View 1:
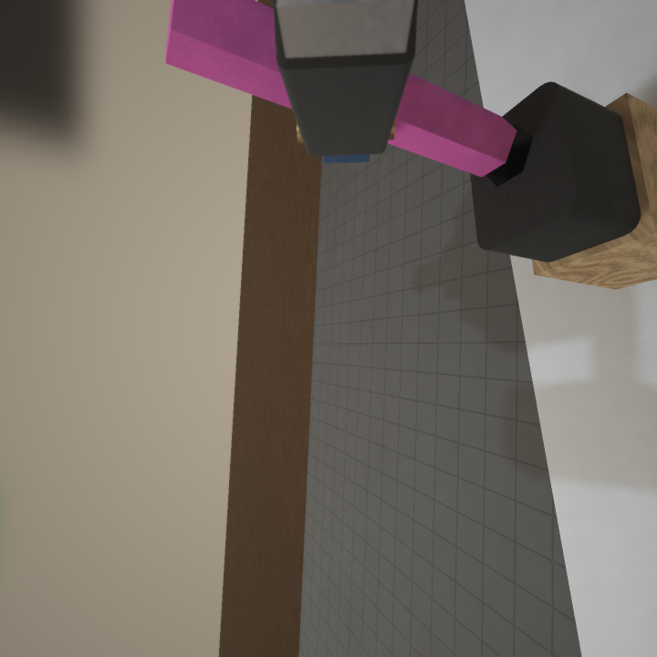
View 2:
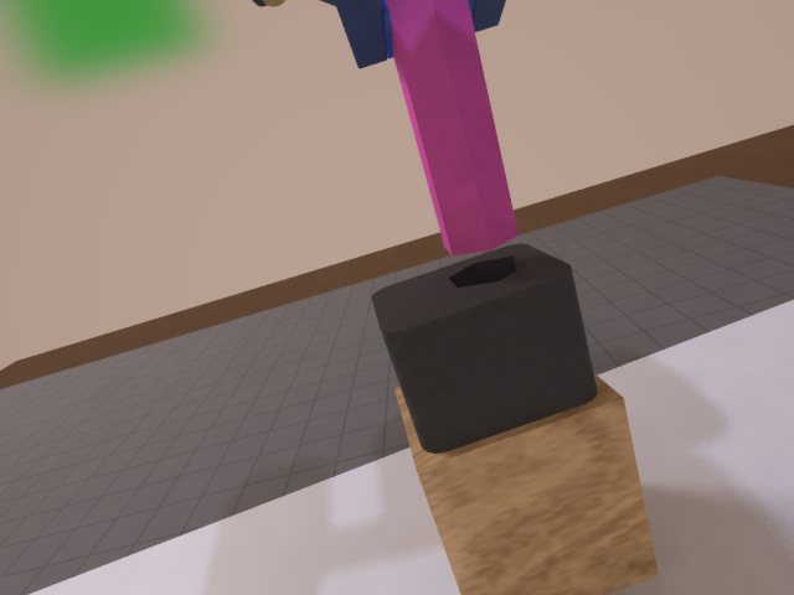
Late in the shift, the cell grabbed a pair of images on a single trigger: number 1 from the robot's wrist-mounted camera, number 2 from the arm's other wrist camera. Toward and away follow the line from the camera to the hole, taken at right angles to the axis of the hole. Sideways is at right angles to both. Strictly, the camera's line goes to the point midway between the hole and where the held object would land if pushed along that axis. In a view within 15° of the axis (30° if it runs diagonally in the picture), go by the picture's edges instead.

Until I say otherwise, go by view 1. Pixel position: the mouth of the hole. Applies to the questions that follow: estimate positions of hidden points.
(506,155)
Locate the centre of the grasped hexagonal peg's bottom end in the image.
(491,147)
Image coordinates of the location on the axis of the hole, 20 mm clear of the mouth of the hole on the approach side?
(465,141)
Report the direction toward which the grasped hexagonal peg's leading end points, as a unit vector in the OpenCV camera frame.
[0.89, 0.09, 0.45]
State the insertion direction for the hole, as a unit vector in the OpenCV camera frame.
[0.91, 0.07, 0.42]
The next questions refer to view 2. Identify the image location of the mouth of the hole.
(486,271)
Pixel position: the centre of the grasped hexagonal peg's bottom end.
(480,241)
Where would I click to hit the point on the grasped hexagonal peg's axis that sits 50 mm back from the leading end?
(431,38)
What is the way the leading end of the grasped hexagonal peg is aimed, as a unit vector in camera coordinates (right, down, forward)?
[0.28, 0.90, 0.33]
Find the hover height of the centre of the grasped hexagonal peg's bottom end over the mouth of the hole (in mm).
8.6 mm
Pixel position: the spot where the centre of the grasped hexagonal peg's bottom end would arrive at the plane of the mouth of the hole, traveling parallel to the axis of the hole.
(488,271)
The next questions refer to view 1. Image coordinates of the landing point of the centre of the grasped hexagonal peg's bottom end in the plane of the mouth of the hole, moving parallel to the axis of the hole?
(508,153)
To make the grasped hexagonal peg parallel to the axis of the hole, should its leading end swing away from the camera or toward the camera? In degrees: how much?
toward, 1°
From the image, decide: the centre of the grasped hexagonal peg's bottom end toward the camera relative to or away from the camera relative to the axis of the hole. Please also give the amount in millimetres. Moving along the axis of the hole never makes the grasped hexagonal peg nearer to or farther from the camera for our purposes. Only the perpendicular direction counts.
toward, 0.5 mm
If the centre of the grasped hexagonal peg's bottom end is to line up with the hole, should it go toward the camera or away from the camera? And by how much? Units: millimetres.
away, 0.5 mm
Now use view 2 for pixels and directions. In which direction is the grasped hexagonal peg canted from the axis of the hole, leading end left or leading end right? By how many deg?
left, 1°
